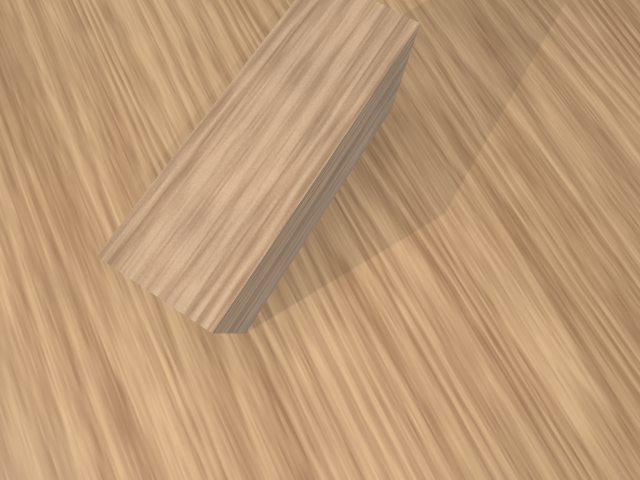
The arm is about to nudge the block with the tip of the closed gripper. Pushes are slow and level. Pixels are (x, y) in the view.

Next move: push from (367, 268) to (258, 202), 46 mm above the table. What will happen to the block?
It slides, and turns clockwise by about 30° (seen from above).
